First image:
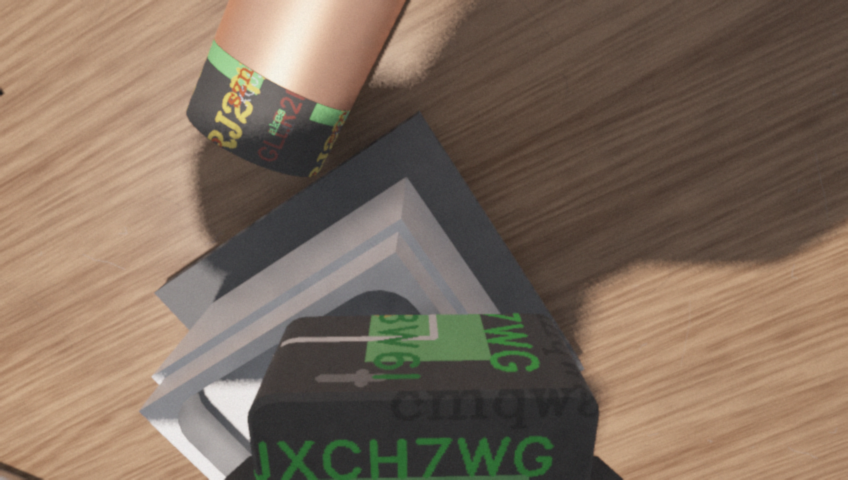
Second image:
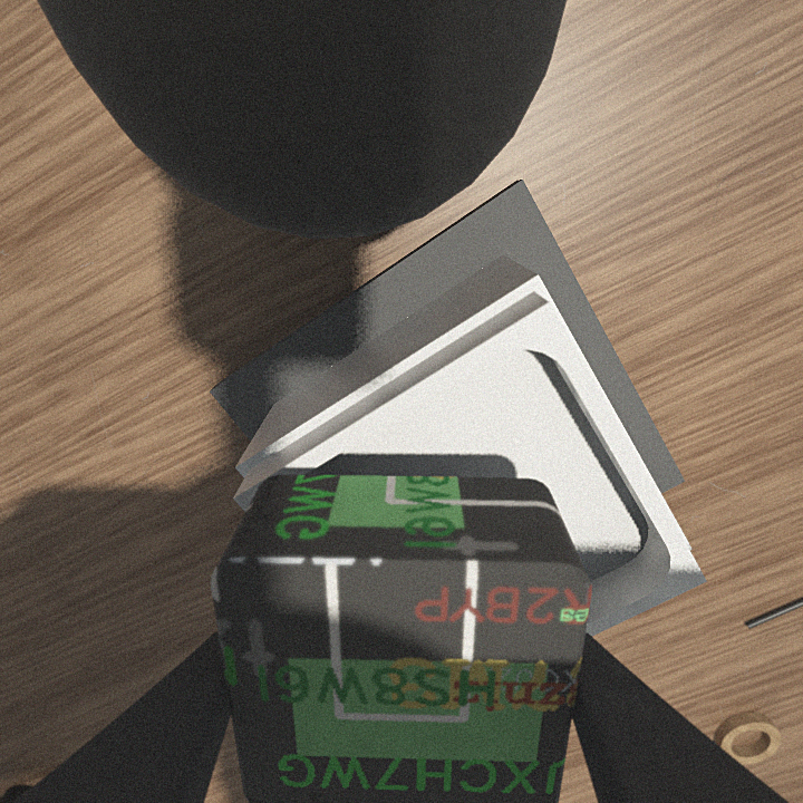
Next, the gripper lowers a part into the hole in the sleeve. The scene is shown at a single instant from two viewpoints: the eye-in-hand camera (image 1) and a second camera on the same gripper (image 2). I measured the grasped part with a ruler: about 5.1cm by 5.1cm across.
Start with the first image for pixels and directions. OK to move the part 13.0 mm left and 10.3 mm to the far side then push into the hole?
Not yet. Roll the part 33.4° counterclockwise, as seen from its tail end. Then make that move, and guide it straight in.
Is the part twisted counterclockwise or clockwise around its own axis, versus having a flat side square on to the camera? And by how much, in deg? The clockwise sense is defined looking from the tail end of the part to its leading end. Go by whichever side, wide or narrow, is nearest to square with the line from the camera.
clockwise, 1.4°
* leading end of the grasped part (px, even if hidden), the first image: (421, 425)
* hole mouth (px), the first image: (356, 446)
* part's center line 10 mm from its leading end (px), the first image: (422, 462)
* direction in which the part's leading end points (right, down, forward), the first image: [-0.03, -0.34, 0.94]
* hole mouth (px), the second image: (477, 541)
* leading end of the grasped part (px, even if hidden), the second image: (403, 594)
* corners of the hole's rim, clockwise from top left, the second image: (258, 502), (541, 329), (684, 577), (429, 700)
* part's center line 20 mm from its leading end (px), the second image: (400, 684)
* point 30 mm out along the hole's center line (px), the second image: (506, 671)
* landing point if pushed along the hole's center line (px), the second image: (403, 580)
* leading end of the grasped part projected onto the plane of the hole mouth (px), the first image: (421, 412)
